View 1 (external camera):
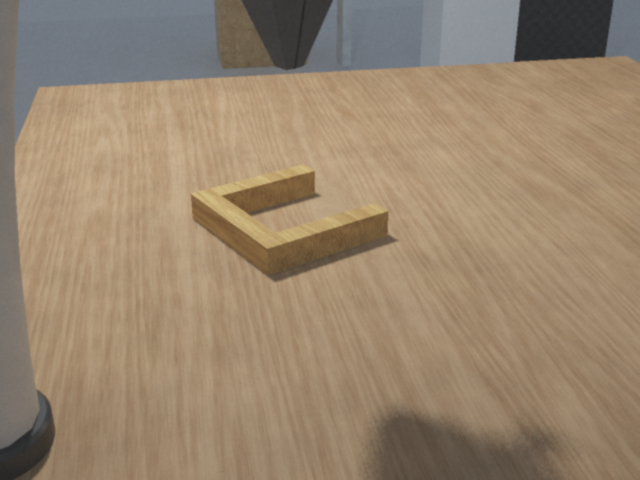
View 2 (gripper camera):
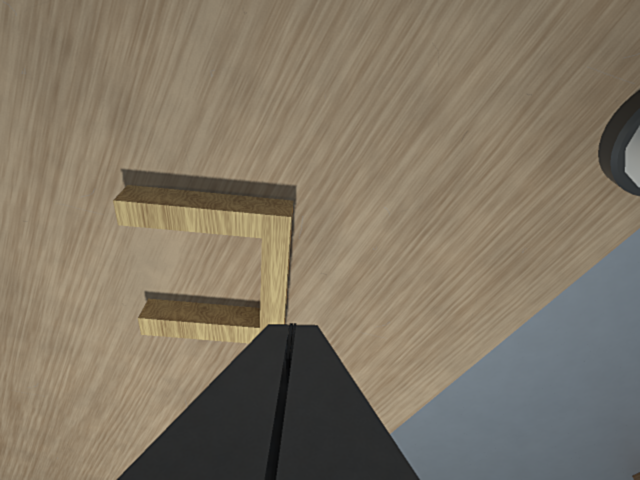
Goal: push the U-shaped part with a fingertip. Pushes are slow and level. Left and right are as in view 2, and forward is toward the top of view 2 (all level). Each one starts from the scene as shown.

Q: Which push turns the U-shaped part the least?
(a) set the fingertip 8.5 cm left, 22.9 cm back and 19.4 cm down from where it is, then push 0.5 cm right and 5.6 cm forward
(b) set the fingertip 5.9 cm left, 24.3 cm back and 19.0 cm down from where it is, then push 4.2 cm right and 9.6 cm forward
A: (a)

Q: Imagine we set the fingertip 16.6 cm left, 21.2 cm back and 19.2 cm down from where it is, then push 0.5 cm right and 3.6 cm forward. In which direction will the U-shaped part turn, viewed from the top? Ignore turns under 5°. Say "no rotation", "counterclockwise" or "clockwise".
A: clockwise

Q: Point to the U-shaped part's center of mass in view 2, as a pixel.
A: (229, 274)
